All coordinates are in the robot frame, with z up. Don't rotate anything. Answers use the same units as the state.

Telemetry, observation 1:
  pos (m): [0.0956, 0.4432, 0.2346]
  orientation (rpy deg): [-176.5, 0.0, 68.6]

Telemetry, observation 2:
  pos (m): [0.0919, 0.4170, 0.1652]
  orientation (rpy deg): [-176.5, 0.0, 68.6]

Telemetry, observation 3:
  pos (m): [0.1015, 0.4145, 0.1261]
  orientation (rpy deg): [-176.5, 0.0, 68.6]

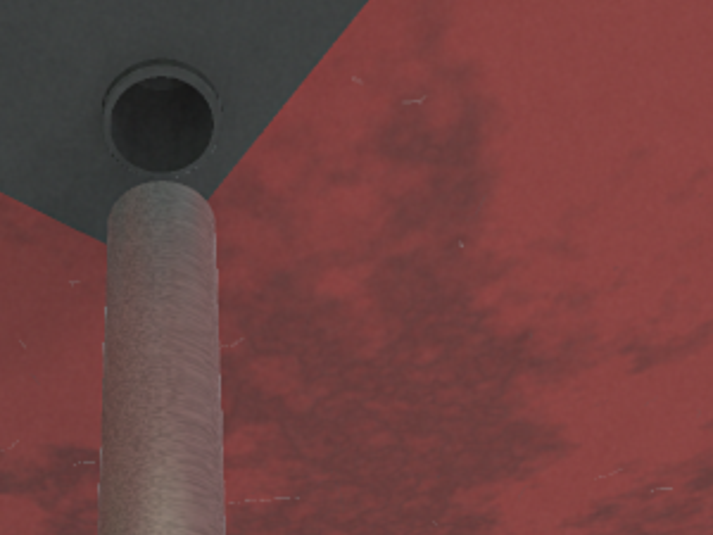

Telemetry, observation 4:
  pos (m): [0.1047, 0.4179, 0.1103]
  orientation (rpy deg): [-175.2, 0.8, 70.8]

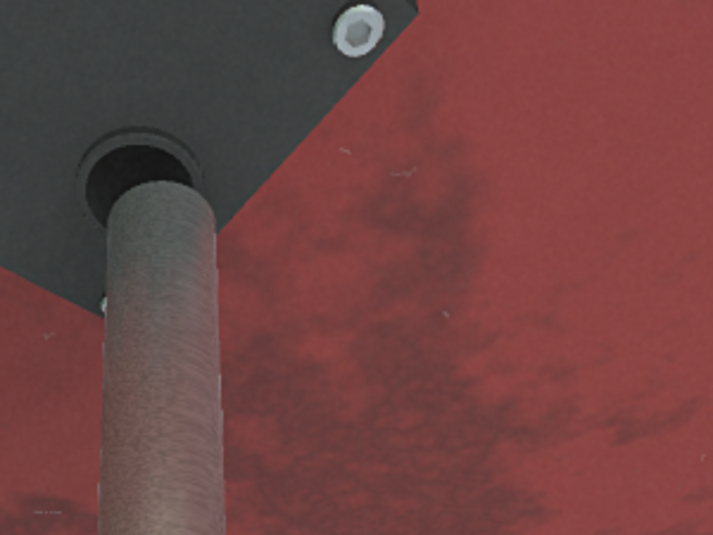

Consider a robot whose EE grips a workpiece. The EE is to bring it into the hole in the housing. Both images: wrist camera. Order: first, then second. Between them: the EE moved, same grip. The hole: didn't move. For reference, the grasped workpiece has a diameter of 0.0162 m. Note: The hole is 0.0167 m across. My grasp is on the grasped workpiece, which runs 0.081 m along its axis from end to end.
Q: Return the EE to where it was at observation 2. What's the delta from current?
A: [-0.0128, -0.0009, 0.0549]

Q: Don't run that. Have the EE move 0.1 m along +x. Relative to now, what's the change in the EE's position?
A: [0.1000, 0.0000, 0.0000]
